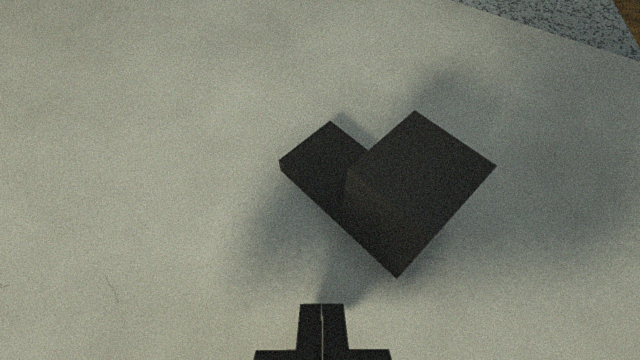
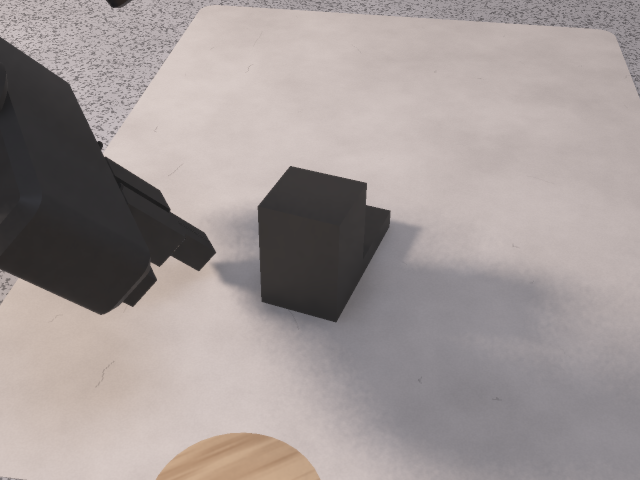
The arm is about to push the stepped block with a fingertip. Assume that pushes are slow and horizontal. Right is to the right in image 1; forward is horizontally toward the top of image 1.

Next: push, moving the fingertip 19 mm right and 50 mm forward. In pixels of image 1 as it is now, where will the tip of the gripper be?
(363, 195)

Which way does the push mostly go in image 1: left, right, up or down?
up

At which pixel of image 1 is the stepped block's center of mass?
(388, 194)

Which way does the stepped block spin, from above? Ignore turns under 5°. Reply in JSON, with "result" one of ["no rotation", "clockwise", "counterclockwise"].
{"result": "clockwise"}
